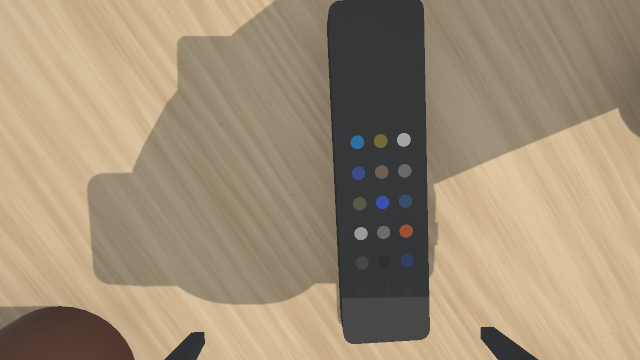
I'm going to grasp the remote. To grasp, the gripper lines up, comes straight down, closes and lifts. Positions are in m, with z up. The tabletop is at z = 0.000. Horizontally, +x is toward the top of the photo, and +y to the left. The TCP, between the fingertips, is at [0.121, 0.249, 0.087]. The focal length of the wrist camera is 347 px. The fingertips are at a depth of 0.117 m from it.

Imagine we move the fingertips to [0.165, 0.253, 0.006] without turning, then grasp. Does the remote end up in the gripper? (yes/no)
no
